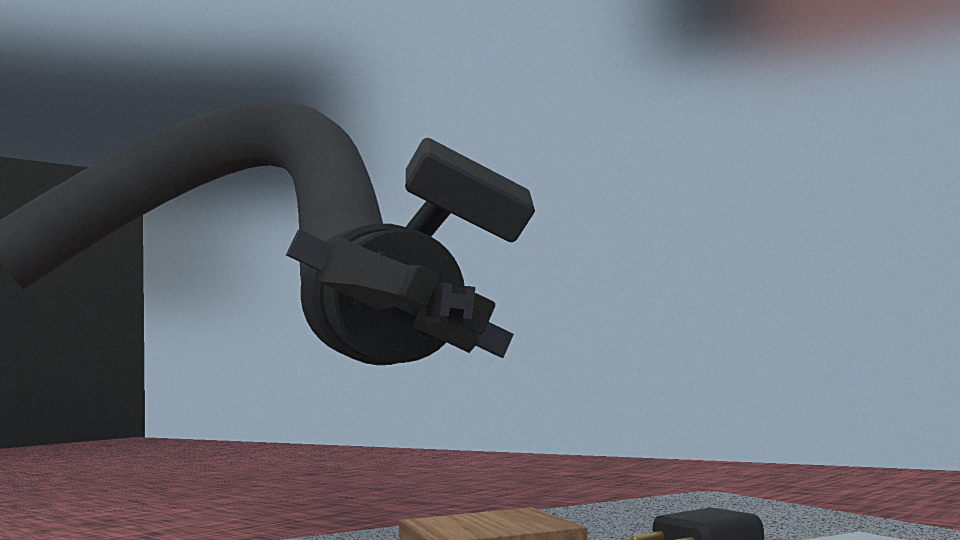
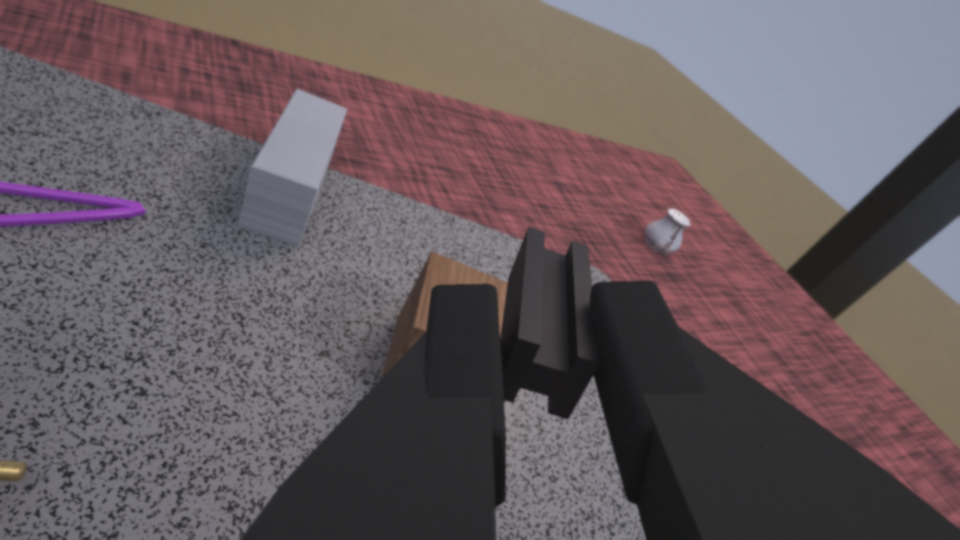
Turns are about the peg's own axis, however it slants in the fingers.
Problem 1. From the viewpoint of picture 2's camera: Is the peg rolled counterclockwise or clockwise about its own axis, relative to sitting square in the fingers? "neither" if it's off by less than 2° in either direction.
clockwise
